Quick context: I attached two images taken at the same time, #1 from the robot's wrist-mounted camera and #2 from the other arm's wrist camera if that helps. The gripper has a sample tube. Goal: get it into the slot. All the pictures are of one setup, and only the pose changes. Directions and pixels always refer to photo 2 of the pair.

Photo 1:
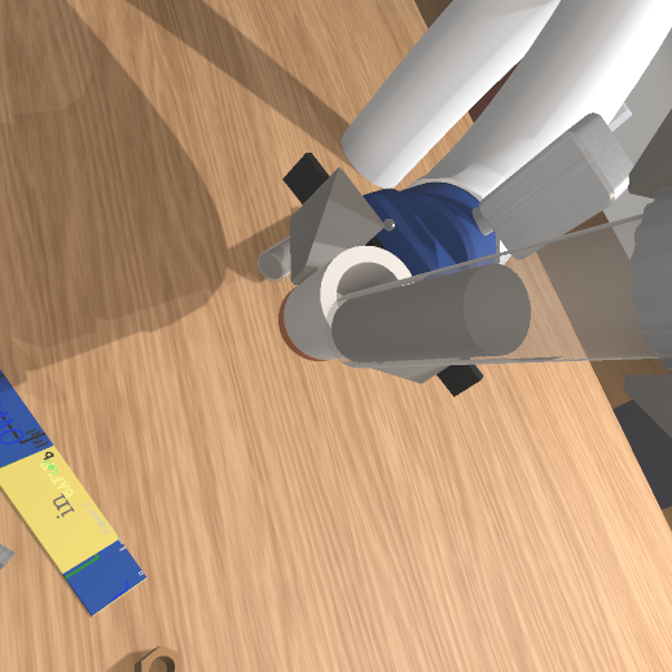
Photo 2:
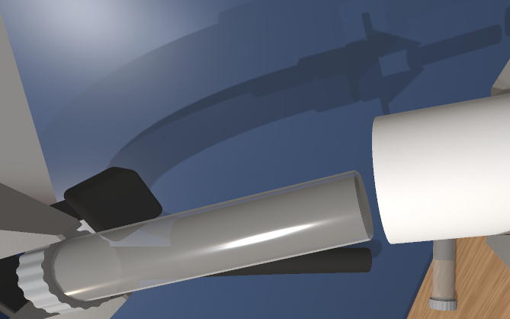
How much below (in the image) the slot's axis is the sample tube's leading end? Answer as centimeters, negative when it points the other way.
+0.57

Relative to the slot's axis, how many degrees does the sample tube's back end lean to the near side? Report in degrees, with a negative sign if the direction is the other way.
+7

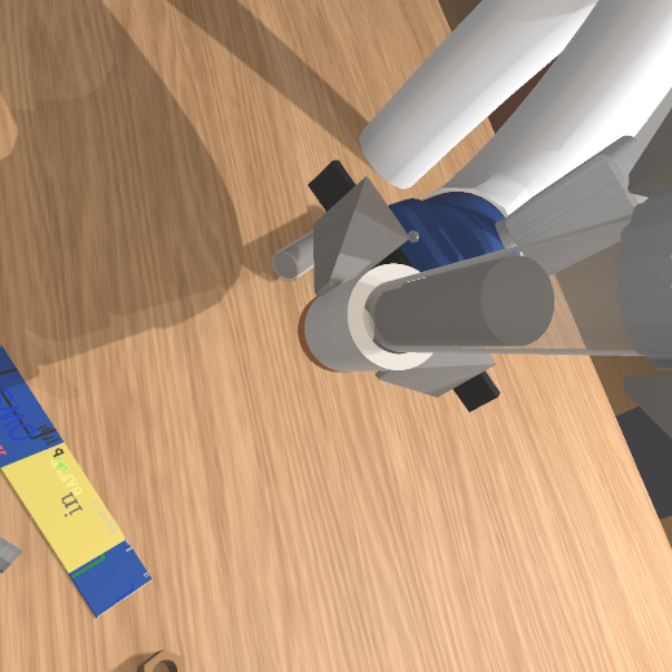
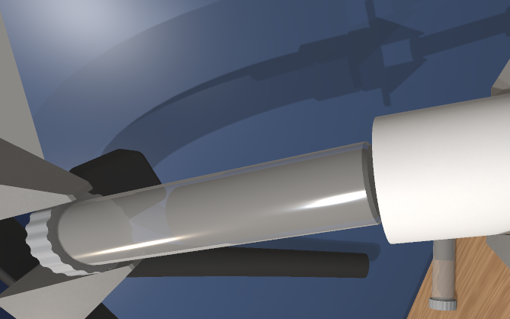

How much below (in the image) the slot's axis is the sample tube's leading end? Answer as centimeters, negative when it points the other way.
-0.01

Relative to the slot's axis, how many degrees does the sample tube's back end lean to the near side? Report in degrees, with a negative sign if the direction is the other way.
-1

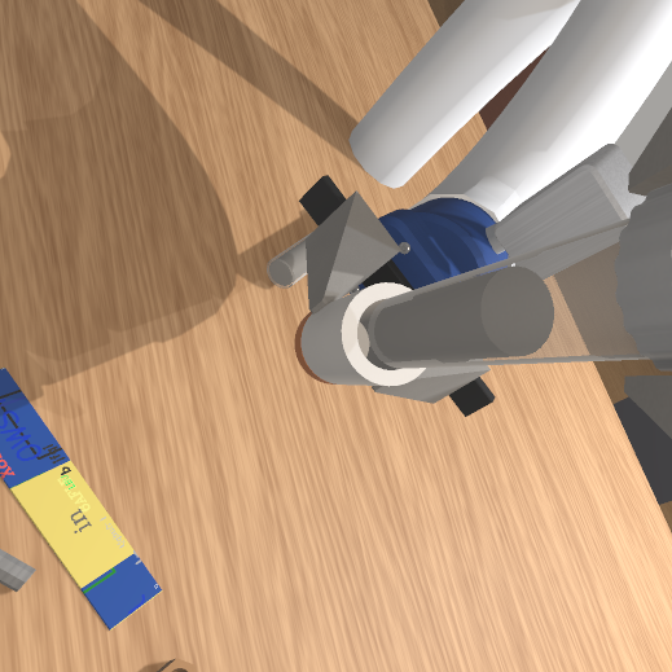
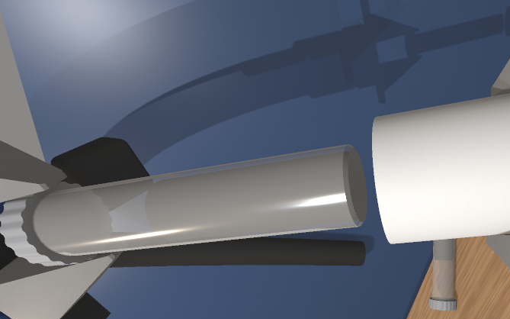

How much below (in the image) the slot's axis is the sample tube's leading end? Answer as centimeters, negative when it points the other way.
0.00

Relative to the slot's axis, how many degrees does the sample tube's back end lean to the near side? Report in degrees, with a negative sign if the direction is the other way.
0

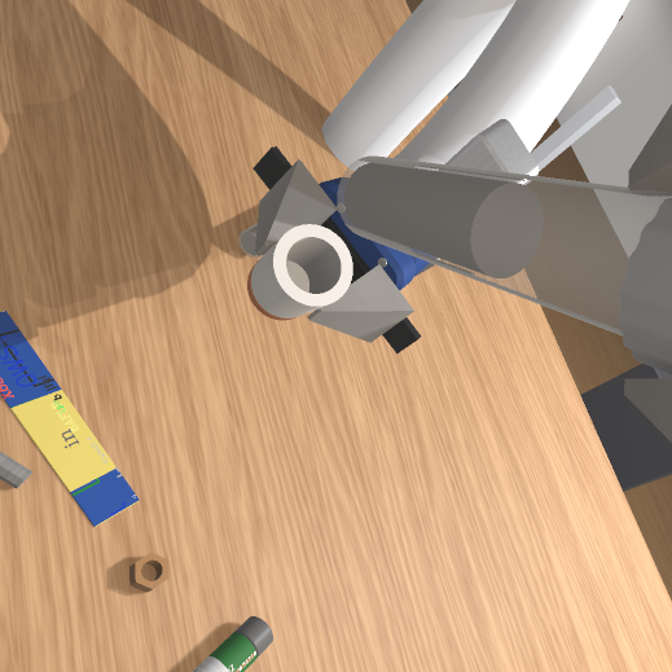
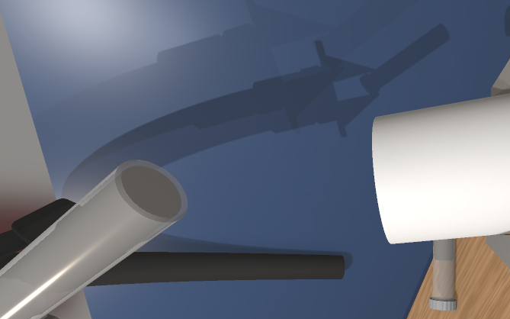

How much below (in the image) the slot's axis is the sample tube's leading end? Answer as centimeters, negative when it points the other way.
-0.68

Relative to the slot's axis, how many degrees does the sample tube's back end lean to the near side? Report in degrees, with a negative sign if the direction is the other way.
-4

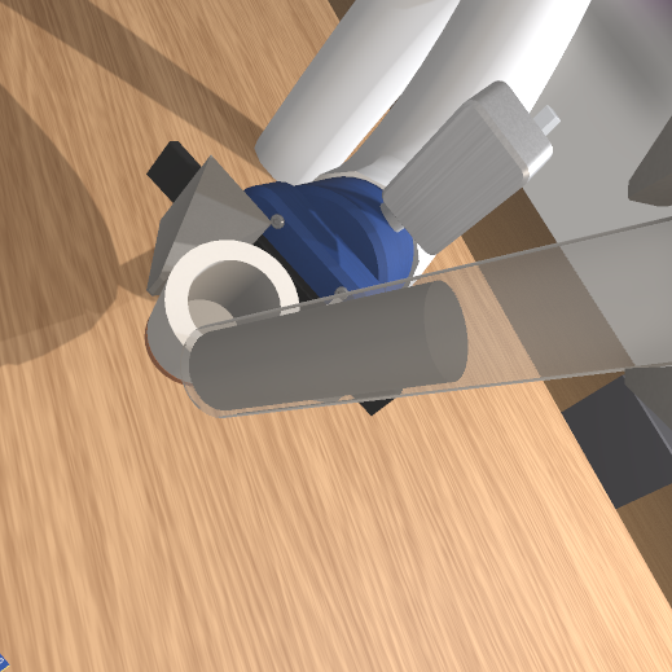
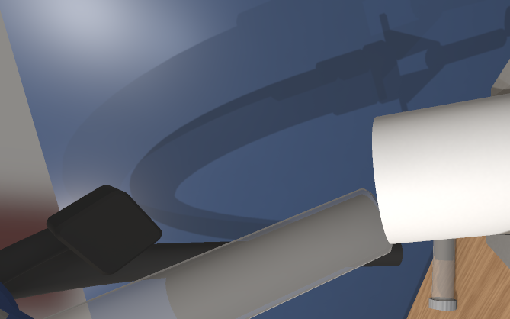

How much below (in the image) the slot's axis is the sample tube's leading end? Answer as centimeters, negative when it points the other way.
+1.04

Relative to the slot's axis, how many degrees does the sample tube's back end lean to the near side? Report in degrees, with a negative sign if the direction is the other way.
+28

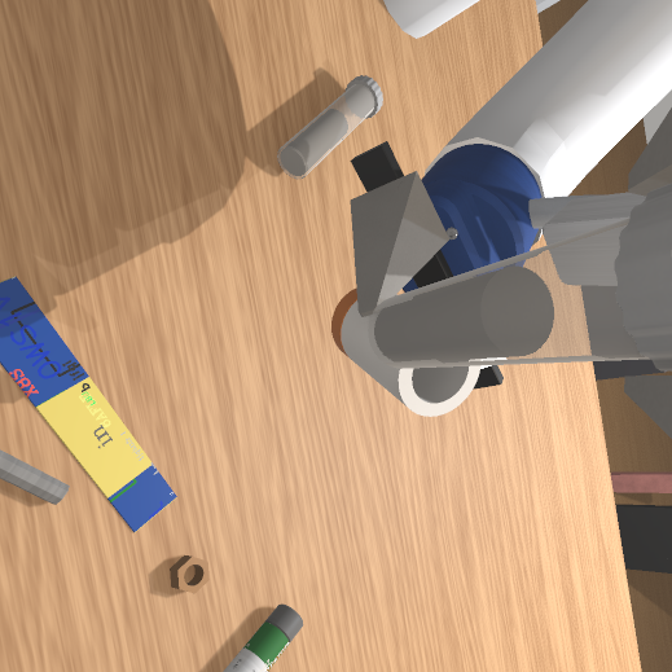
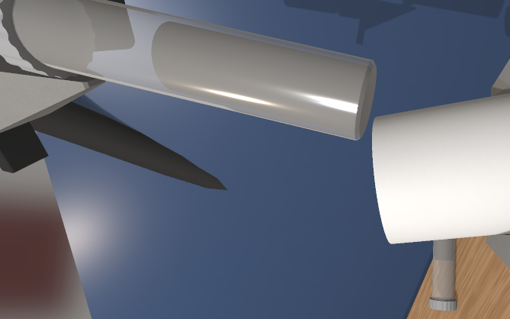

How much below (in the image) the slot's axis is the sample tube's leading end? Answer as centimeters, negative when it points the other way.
-2.14

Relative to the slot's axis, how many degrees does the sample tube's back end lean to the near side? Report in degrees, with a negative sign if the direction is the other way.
+3
